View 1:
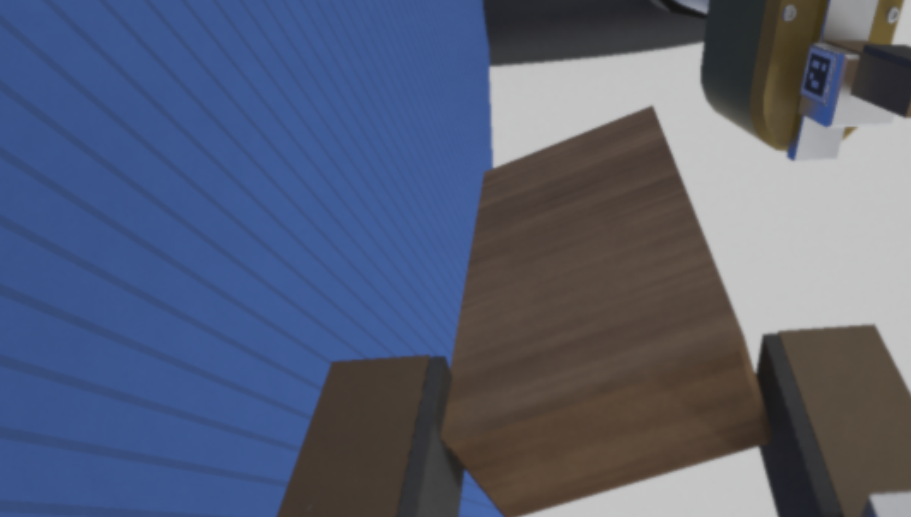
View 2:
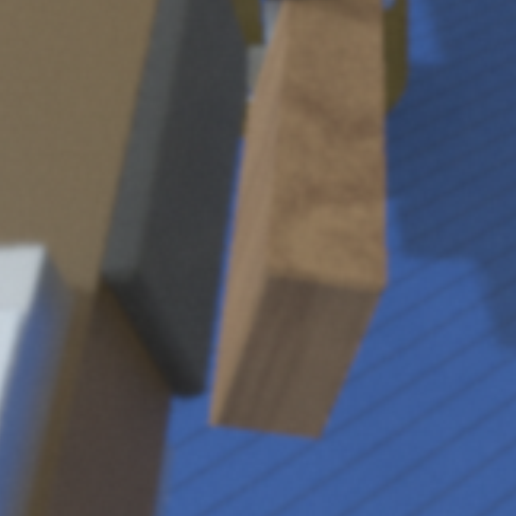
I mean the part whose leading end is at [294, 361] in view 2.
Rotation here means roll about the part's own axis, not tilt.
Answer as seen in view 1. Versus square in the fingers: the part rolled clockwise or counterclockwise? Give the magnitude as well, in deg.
Counterclockwise, 17°
